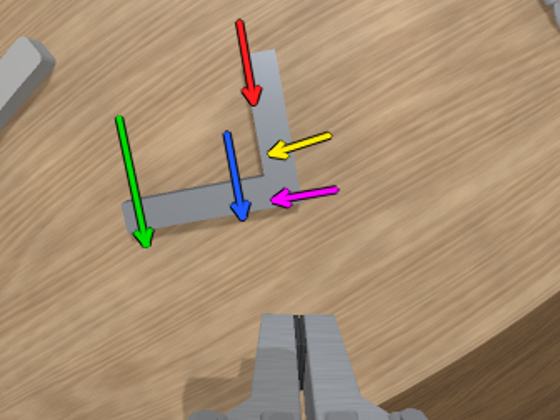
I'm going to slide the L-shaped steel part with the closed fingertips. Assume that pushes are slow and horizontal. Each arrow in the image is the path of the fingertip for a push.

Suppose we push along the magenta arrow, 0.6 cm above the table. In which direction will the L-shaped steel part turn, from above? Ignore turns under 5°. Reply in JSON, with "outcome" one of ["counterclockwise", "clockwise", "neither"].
{"outcome": "clockwise"}
